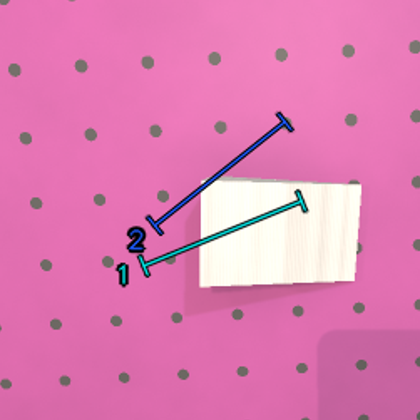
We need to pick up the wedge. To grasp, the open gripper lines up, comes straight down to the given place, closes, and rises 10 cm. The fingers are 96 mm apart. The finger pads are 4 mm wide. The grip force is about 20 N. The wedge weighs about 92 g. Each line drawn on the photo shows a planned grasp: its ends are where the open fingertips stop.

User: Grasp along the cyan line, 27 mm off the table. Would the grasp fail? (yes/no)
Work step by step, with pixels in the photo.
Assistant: Open fingertips: [143, 265] and [301, 201]
Way in: clear.
The fingers overlap it by 10 mm from their tips.
They meet a corner or a slope.
That's too steep for friction to hold.
Answer: yes
